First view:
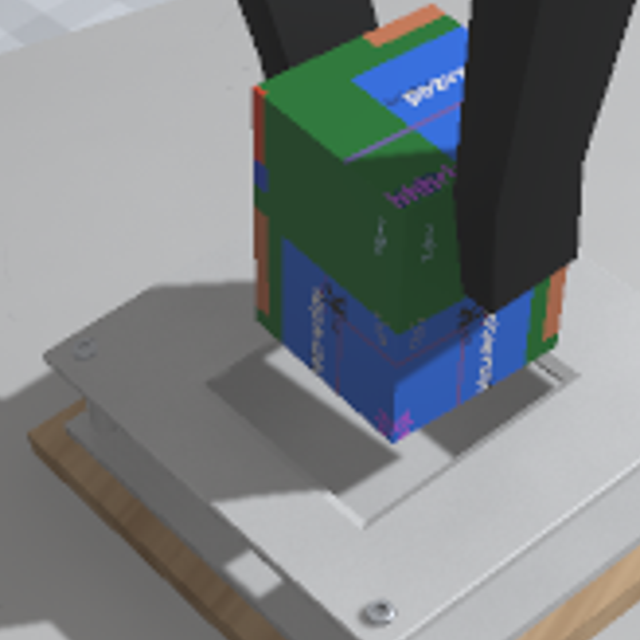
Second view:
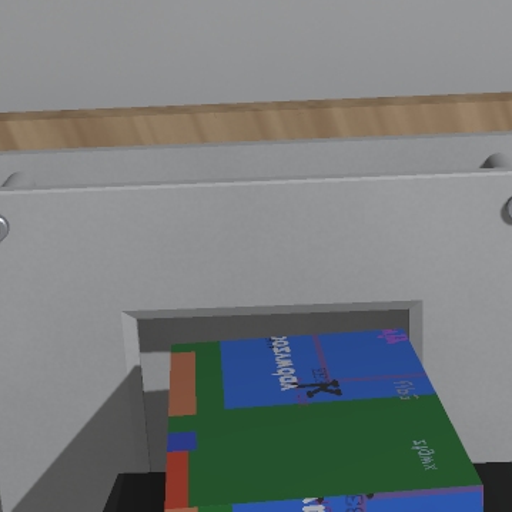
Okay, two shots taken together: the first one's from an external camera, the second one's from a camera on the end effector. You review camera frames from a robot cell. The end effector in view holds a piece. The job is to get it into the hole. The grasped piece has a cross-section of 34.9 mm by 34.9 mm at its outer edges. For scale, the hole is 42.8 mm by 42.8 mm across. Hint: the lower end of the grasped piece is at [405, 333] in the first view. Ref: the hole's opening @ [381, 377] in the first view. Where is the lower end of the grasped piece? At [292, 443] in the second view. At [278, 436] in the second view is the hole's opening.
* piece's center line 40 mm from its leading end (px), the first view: [417, 140]
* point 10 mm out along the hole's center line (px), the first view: [375, 334]
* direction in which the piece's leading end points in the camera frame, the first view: [-0.04, 0.69, 0.72]
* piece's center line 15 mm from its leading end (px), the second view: [302, 492]
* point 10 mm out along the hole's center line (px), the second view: [277, 472]
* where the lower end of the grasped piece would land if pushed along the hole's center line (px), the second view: [292, 412]
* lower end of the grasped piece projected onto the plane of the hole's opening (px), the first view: [410, 371]

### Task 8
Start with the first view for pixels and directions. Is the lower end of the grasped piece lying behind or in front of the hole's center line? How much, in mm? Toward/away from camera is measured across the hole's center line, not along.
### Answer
0 mm

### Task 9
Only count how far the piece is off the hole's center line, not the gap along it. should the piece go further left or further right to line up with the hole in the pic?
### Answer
further left

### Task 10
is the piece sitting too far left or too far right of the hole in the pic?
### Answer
too far right

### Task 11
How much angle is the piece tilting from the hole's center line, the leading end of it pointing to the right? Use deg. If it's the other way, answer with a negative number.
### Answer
-8

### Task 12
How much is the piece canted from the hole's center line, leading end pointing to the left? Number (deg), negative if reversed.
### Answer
8
